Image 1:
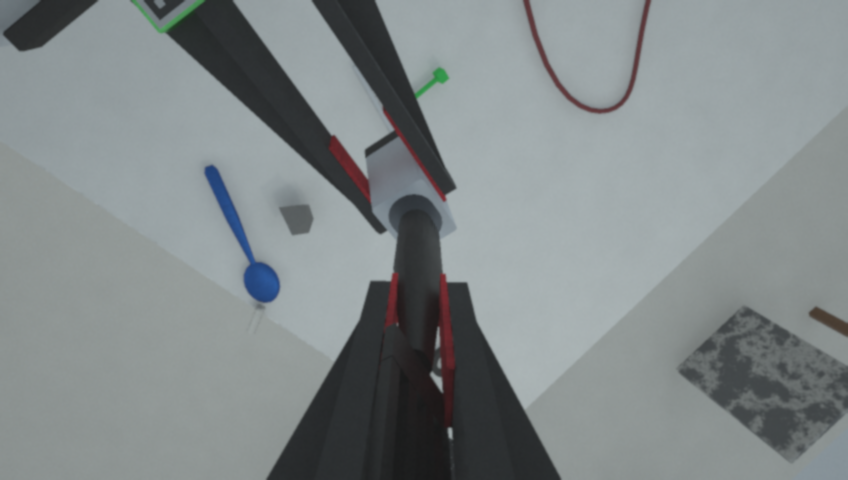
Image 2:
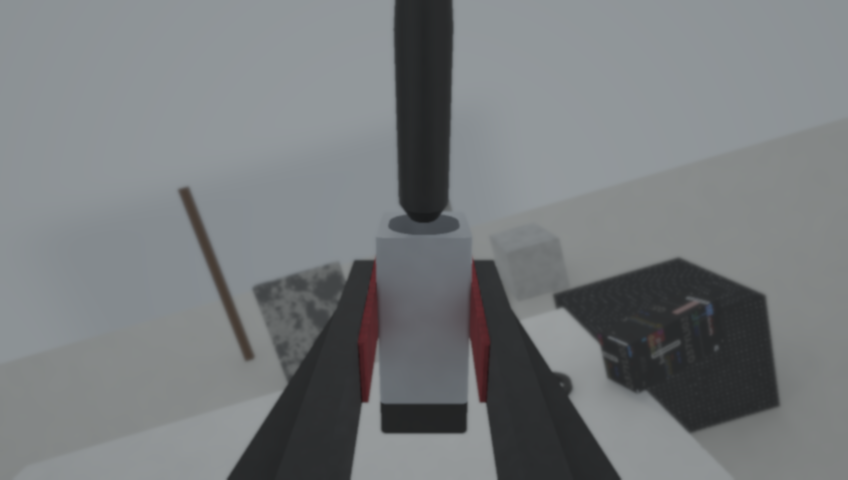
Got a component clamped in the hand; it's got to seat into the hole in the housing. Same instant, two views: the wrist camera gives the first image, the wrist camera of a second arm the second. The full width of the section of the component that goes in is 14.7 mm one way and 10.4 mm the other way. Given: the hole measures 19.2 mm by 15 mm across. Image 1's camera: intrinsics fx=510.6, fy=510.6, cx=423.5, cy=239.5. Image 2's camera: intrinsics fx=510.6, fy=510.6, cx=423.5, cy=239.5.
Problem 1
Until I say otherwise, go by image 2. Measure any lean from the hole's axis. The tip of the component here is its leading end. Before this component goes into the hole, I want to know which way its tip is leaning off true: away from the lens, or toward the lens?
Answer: Away from the lens
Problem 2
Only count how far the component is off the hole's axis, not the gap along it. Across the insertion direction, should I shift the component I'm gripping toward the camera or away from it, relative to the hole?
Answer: I should shift it toward the camera.
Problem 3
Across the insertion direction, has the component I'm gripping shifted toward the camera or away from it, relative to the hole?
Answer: It has shifted away from the camera.
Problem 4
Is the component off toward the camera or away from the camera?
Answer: away from the camera
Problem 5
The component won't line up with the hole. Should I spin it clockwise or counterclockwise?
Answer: Spin it 3° counterclockwise.
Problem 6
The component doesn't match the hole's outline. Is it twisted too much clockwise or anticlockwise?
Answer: clockwise
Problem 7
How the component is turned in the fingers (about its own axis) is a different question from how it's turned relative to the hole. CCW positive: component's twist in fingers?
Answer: +31°
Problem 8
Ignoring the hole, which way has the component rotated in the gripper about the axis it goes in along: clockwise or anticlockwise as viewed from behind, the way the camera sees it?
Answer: anticlockwise
